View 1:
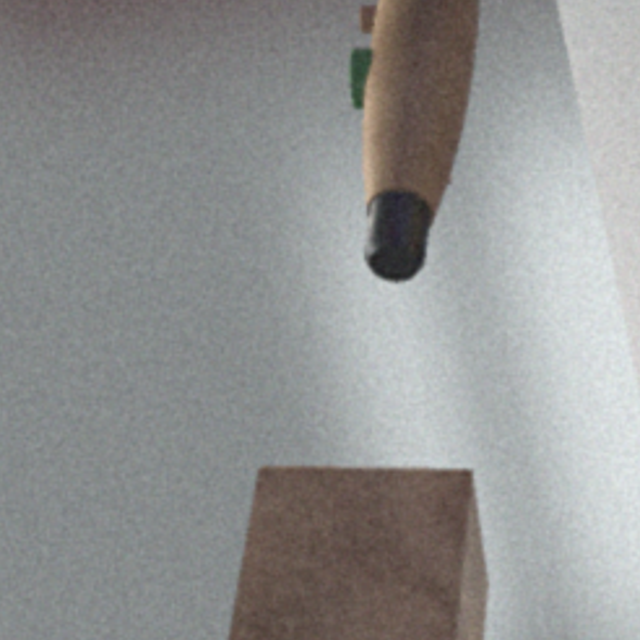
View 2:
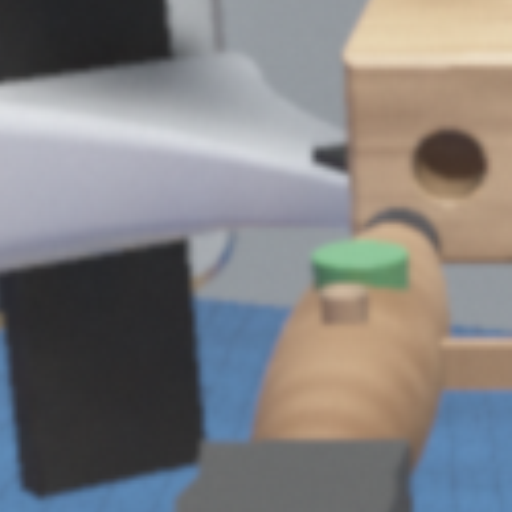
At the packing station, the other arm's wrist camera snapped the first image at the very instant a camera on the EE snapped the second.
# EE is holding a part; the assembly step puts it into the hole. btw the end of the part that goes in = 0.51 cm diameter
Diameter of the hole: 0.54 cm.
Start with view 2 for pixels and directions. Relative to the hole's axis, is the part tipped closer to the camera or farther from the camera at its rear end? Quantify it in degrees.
0°

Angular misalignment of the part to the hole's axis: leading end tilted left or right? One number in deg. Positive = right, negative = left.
0

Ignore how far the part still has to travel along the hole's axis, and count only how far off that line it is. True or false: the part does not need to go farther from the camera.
False
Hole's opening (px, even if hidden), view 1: [382, 521]
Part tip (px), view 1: [393, 264]
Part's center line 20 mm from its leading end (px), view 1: [416, 98]
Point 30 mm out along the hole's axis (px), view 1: [420, 232]
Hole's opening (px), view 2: [449, 166]
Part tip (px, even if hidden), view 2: [401, 241]
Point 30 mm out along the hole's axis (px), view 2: [412, 289]
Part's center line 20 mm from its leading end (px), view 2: [369, 339]
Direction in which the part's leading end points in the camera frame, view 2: [0.02, -0.32, 0.95]
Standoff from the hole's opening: 25.2 mm
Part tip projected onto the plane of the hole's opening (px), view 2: [433, 143]
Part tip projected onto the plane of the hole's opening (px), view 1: [358, 512]
